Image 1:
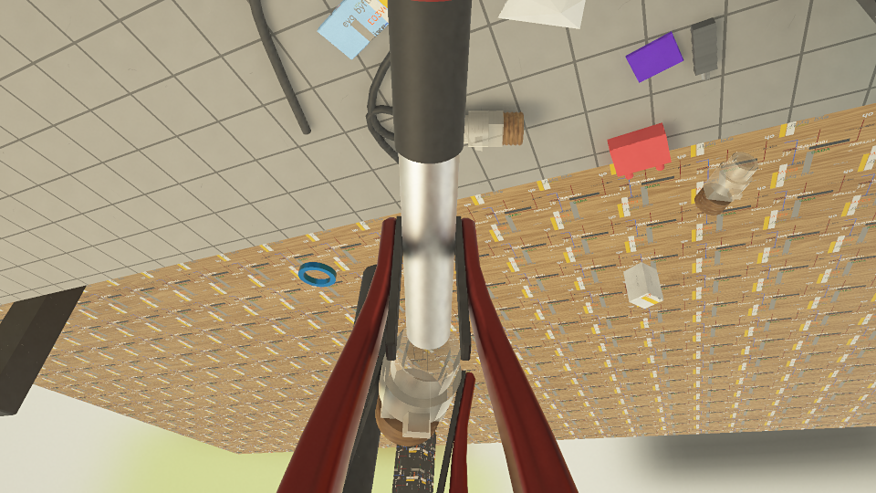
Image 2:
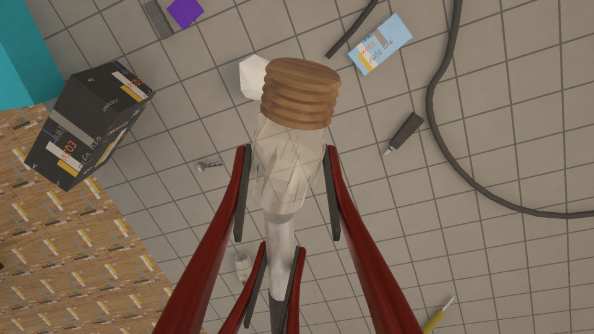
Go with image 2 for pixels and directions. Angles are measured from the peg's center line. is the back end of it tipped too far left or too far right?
right

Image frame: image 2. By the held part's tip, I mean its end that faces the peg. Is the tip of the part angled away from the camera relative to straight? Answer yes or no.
no

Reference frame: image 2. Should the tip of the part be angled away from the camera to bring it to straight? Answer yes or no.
yes
